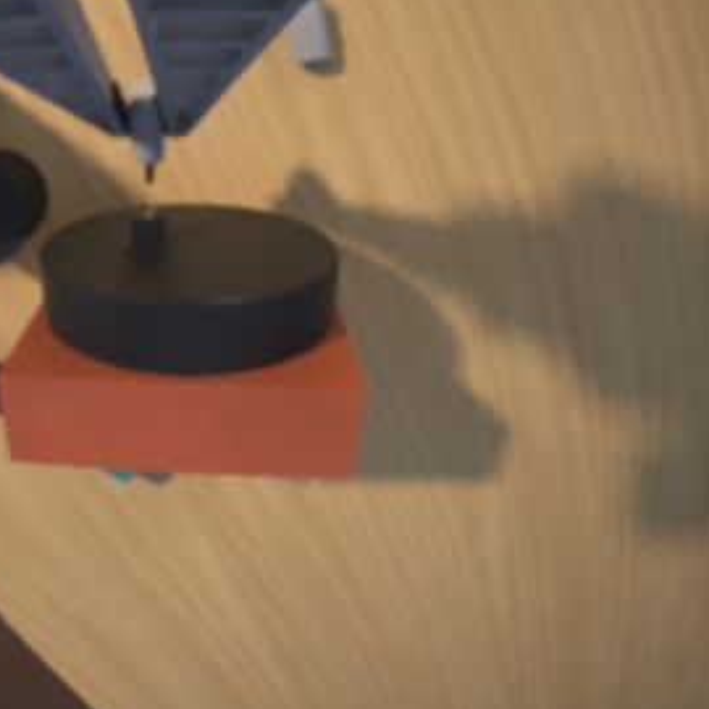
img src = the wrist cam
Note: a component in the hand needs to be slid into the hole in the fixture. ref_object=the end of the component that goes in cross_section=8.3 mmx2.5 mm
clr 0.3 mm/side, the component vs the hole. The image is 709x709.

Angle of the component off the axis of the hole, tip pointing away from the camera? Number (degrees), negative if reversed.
+18
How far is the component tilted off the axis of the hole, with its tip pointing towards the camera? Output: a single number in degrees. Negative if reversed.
-18
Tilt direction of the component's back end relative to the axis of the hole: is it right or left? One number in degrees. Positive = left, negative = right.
+2
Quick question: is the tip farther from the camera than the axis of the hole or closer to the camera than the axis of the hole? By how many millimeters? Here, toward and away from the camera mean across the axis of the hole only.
Hard to tell from this view: probably between 2.0 mm farther and 14.0 mm farther. A closer look or another angle would help.
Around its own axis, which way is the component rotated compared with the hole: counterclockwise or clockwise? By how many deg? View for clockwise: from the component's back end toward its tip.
Hard to tell from this view: probably between 5° clockwise and 34° counterclockwise. I'd look again from closer, or from another side.
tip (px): x=150, y=176
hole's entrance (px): x=148, y=211
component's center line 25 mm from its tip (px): x=145, y=88
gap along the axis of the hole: 8.4 mm
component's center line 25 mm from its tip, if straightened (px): x=148, y=81
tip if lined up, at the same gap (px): x=147, y=179
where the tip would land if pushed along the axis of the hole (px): x=151, y=206
